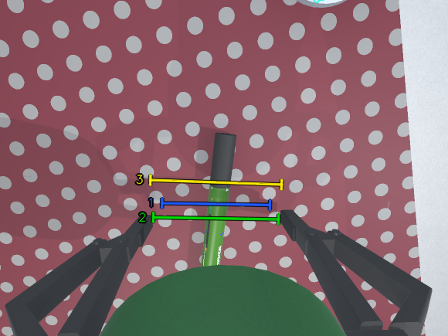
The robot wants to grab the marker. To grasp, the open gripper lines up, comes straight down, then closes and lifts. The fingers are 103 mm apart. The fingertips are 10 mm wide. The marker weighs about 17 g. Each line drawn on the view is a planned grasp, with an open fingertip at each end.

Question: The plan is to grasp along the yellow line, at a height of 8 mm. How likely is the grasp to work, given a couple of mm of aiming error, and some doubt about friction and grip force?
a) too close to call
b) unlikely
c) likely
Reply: c
